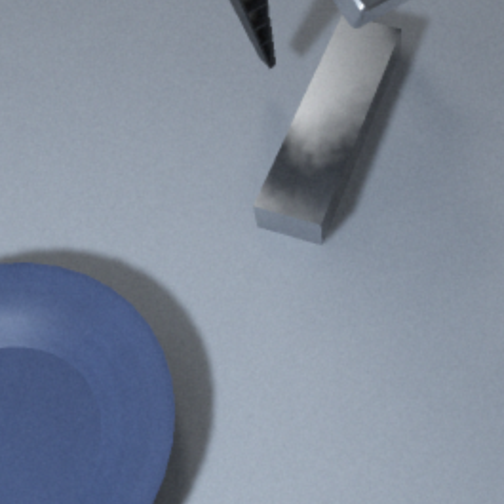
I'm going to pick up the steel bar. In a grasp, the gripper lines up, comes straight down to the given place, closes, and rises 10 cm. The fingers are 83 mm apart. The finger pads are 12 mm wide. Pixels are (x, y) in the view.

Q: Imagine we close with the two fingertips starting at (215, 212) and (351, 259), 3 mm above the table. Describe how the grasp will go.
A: It swings in the fingers, since they grip too far from its center of mass.
